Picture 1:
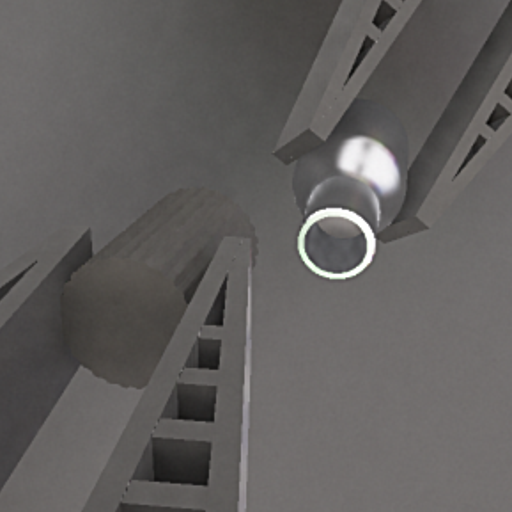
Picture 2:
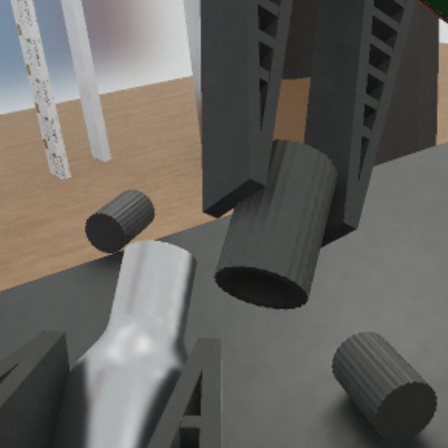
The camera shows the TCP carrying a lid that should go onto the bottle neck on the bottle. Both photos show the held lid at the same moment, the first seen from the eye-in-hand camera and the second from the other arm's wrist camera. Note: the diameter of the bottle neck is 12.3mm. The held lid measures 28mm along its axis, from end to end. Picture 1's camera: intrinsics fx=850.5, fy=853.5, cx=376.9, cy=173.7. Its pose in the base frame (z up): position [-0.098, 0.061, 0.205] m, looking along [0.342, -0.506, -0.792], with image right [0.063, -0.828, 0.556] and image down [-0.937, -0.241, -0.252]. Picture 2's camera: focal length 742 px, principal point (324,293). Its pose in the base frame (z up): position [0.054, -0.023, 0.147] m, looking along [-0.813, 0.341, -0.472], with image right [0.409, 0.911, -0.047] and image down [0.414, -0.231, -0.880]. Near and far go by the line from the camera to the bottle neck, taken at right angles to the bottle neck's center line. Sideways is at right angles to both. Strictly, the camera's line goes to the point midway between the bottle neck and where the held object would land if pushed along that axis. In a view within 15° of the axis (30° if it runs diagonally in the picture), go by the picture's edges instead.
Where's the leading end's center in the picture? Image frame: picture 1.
(201,242)

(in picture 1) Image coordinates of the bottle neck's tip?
(335,245)

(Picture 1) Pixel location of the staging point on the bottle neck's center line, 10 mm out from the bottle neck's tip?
(328,276)

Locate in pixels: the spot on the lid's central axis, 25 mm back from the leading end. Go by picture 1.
(135,314)

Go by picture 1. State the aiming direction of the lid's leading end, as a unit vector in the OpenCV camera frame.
[0.15, -0.29, 0.94]

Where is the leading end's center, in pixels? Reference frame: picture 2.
(261,288)

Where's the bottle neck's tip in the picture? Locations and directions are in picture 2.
(161,256)

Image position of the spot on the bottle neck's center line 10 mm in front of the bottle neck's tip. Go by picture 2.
(171,206)

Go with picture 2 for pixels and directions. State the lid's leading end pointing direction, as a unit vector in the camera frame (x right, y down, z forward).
[-0.20, 0.90, -0.39]

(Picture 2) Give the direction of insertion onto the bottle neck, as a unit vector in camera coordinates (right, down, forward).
[-0.08, 0.91, -0.40]

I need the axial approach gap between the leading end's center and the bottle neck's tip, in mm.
1 mm

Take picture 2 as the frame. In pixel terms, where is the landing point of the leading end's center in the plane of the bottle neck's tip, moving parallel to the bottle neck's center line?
(260,295)

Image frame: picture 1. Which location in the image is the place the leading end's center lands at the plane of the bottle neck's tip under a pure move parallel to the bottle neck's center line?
(203,238)

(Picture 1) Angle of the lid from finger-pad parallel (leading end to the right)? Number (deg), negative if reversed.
+5

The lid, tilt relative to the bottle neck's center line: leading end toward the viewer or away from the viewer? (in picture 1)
away

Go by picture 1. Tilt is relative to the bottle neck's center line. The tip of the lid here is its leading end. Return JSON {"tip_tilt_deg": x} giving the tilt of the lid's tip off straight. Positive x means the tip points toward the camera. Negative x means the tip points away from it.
{"tip_tilt_deg": -2}

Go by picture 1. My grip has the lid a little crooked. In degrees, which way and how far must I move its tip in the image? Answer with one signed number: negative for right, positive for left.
6°

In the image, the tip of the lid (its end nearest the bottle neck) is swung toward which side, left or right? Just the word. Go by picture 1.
right

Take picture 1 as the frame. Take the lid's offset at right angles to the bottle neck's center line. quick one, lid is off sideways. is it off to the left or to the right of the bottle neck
to the left

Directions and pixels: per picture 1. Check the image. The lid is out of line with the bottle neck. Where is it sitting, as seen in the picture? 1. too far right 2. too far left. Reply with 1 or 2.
2

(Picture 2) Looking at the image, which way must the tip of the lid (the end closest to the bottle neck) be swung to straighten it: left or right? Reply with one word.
right

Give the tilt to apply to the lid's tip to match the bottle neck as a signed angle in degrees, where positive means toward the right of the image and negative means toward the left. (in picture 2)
+7°
